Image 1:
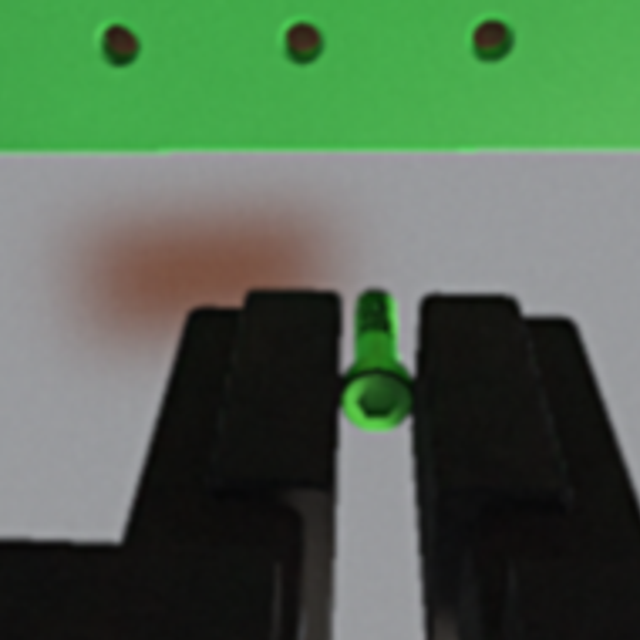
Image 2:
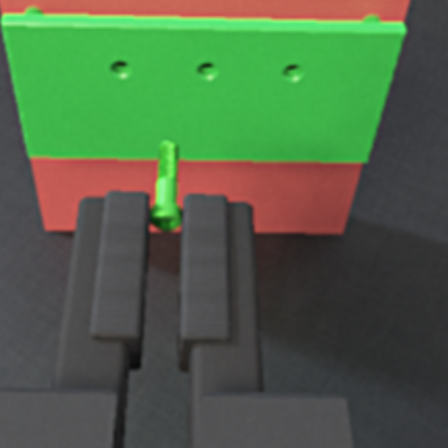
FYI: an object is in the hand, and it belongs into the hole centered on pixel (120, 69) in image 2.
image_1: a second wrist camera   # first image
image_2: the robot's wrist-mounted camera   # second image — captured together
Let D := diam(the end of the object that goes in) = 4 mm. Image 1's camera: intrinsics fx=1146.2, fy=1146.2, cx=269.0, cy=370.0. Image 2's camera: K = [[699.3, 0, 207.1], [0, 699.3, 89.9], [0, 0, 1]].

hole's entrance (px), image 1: (491,38)
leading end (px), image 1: (375,305)
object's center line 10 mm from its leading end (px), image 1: (376,355)
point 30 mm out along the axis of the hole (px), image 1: (518,136)
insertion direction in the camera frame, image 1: [0.07, -0.55, 0.83]
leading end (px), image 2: (169,147)
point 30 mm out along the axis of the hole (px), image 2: (110,157)
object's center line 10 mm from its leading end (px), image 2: (167,187)
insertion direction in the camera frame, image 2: [-0.01, -0.68, 0.73]
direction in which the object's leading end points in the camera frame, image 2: [0.00, -0.72, 0.69]
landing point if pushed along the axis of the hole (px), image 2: (173,28)
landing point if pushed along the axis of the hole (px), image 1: (374,148)
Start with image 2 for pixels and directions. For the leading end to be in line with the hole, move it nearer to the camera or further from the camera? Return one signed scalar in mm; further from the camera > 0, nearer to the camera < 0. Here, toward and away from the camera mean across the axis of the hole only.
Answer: 14.5
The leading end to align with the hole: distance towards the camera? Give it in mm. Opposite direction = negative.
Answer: -14.5
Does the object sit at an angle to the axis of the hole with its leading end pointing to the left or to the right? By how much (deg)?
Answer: 0°
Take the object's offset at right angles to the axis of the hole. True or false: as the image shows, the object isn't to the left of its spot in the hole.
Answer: True
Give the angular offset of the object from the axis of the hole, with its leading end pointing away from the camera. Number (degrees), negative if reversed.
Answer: -3
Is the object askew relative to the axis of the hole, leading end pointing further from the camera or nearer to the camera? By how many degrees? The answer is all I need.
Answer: 3° nearer
